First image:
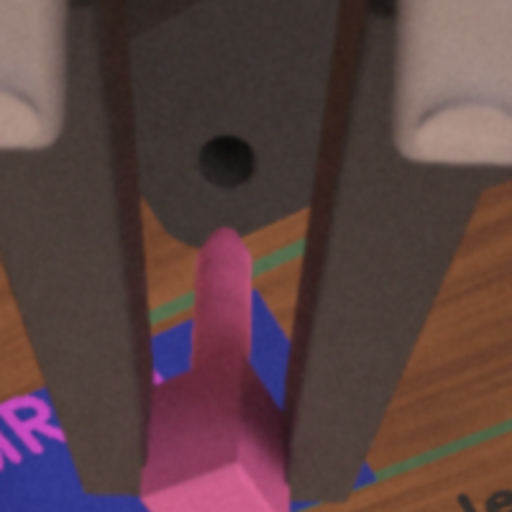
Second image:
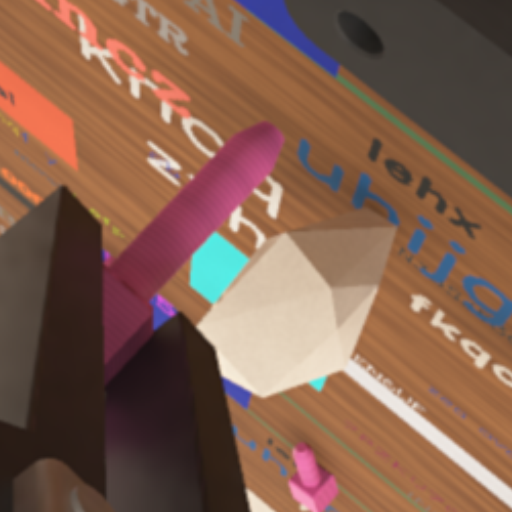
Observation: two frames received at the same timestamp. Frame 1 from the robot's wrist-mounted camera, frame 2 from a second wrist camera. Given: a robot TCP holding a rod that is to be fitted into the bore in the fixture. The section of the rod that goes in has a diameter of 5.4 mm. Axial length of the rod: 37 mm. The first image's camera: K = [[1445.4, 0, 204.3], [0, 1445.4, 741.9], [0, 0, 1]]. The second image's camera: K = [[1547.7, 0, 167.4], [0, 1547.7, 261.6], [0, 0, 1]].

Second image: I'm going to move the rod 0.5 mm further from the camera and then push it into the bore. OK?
Yes. It's already straight, so go ahead.
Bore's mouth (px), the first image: [226, 163]
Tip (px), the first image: [224, 241]
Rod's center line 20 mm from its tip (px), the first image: [219, 379]
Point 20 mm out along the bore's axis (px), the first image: [222, 281]
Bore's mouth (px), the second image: [358, 35]
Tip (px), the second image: [273, 131]
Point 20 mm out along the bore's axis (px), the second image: [235, 169]
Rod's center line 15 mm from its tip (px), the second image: [174, 235]
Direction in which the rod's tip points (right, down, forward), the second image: [0.67, -0.71, 0.22]
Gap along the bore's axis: 14.4 mm
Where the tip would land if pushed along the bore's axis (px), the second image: [361, 34]
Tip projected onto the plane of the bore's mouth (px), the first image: [227, 158]
